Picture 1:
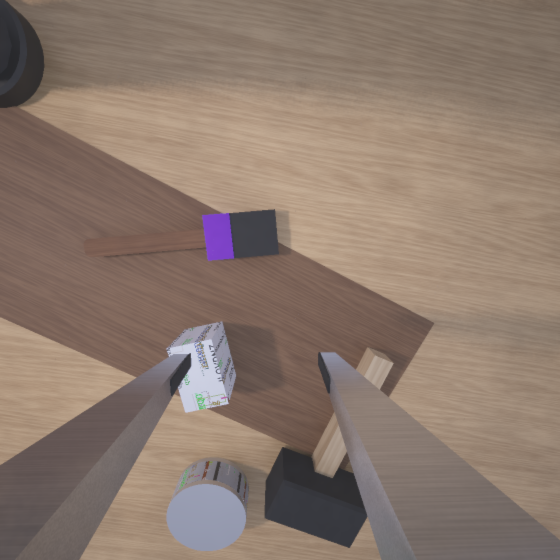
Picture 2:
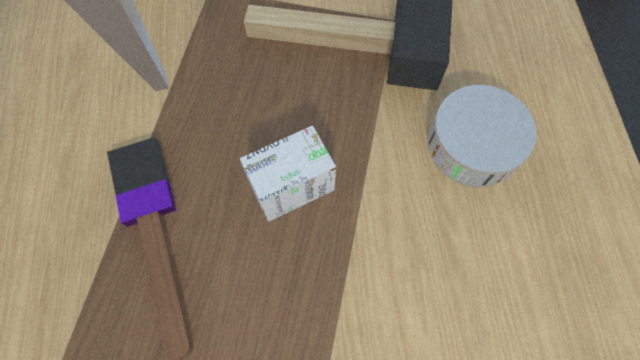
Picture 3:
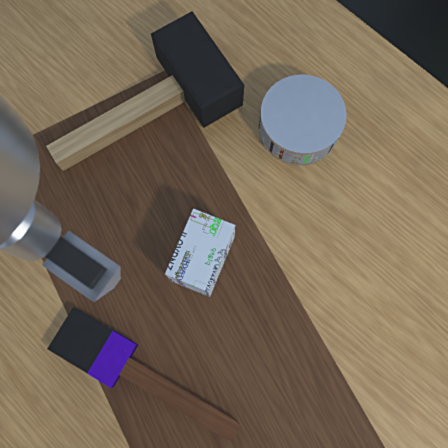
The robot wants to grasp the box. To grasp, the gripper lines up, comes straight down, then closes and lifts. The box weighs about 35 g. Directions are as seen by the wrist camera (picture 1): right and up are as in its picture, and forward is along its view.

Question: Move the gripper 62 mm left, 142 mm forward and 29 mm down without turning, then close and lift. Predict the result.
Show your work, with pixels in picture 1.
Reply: Open fingertips: (176, 347) and (240, 347)
Their height above the table: 14 mm
Way in: clear.
The fingers overlap it by 38 mm from their tips.
Width at the pads: 42 mm
Once gripped, the pads press on it about 10° from head-on.
Weight: about 35 g
Center of mass: (205, 363), 12 mm horizontally from the middle of where it's gripped
The pads can hold that.
Answer: It's held firmly, and lifts cleanly.
